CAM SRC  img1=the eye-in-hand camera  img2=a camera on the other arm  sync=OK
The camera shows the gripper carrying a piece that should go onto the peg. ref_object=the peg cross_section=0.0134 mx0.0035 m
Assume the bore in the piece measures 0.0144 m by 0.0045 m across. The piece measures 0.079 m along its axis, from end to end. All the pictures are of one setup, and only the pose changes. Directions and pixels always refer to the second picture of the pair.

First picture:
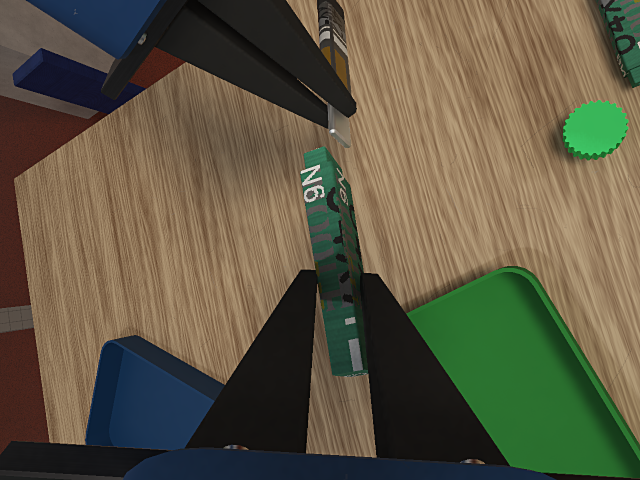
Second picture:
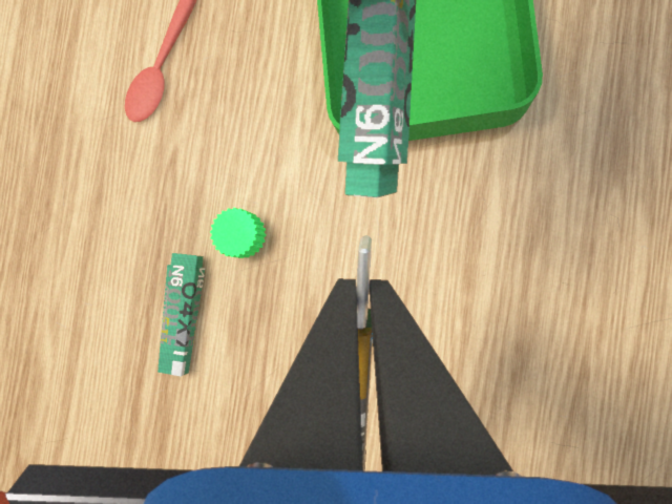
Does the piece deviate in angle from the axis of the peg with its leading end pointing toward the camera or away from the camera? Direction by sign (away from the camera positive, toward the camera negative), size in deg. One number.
-9
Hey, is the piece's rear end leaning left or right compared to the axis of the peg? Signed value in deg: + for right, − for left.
0
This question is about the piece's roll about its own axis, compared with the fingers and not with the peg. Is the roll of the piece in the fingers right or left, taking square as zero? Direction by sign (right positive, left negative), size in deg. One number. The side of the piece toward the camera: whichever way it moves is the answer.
24
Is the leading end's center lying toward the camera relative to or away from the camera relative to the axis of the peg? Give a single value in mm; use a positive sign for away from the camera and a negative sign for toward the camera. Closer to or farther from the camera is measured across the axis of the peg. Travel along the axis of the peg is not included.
-10
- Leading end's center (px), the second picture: (372, 194)
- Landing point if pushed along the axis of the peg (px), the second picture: (369, 255)
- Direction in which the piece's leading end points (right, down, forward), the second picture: [-0.04, 0.97, 0.22]

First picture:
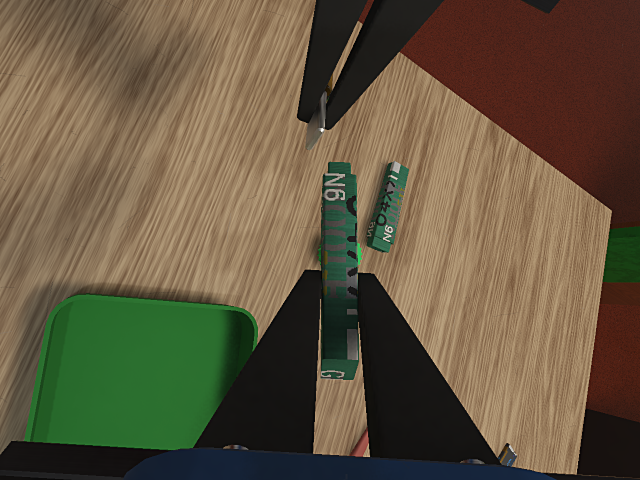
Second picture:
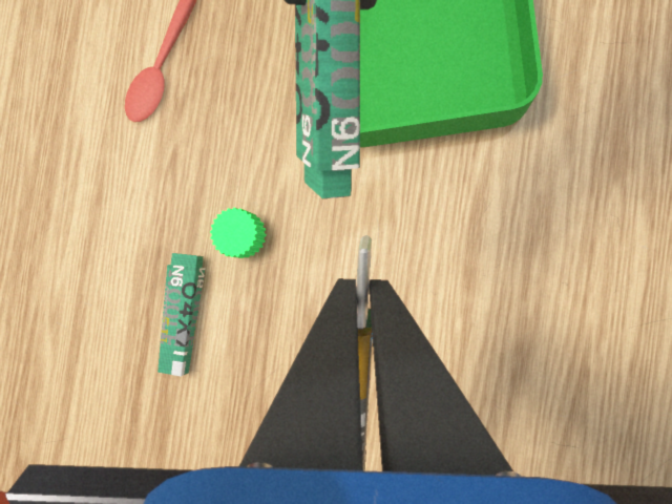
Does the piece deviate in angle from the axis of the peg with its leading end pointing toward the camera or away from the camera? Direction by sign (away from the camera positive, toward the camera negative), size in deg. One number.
1
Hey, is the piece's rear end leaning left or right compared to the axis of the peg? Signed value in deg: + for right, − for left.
-1
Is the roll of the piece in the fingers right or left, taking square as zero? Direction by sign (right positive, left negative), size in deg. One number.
0
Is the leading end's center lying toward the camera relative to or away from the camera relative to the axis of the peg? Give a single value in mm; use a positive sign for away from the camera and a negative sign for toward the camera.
2
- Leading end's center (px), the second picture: (326, 189)
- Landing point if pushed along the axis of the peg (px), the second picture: (325, 238)
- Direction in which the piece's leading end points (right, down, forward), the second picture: [0.00, 0.92, 0.40]

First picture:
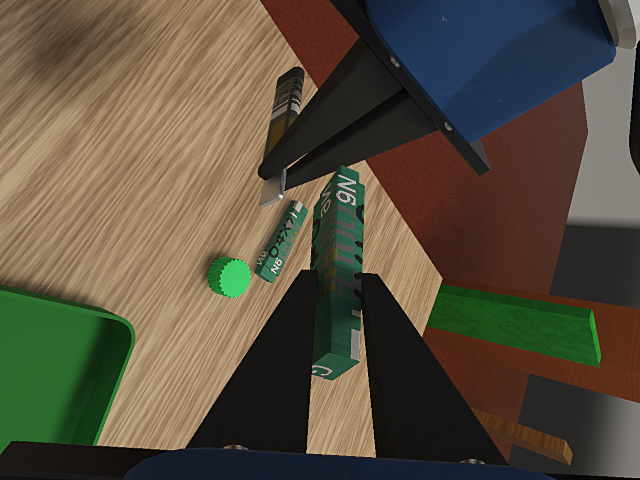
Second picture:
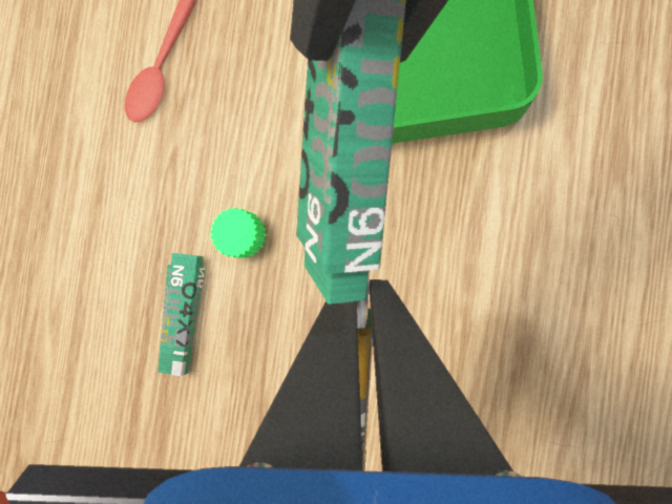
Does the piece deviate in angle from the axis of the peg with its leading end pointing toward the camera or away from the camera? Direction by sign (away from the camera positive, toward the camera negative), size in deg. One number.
2
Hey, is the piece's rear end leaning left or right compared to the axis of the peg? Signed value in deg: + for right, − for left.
3
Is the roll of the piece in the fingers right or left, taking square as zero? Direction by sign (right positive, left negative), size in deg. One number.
-24
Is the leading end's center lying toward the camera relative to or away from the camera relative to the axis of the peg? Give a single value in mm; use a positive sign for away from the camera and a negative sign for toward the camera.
-33
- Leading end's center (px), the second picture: (332, 282)
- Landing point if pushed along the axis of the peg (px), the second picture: (332, 291)
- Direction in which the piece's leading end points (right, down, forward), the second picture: [-0.07, 0.91, 0.40]

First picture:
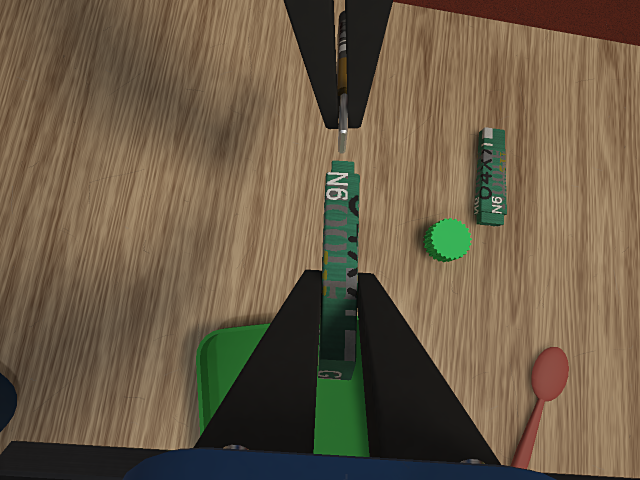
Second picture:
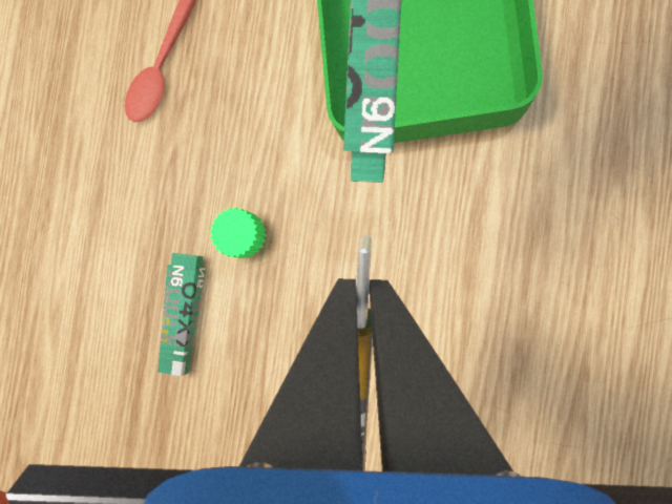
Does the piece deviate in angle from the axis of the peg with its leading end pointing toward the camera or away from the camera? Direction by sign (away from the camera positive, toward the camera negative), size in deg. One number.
0
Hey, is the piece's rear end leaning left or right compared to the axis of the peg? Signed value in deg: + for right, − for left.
0
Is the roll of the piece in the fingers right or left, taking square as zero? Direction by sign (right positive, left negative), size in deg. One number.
0
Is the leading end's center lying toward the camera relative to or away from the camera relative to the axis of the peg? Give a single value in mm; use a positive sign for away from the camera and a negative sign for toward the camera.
0
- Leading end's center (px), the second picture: (368, 175)
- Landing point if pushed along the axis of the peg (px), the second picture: (365, 241)
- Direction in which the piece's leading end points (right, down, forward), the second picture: [-0.02, 0.93, 0.37]
